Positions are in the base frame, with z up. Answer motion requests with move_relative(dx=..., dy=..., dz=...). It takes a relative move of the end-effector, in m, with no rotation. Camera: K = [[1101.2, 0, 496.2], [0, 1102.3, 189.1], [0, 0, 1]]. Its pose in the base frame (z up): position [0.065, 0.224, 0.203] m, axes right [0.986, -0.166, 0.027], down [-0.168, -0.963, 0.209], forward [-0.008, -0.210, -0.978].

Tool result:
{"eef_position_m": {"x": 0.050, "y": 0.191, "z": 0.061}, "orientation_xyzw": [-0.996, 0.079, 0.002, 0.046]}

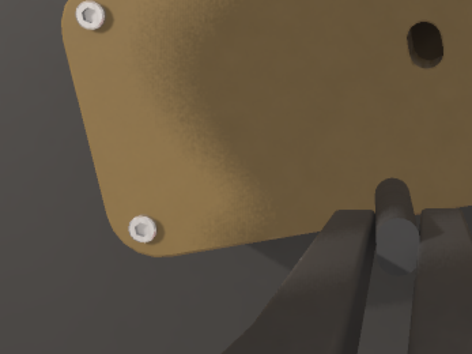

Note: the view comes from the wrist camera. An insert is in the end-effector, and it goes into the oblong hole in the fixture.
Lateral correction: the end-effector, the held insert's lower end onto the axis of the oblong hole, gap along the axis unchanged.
move_relative(dx=0.008, dy=0.021, dz=0.000)
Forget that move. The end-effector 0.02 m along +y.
move_relative(dx=0.000, dy=0.020, dz=0.000)
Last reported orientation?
[-0.996, 0.079, 0.002, 0.046]
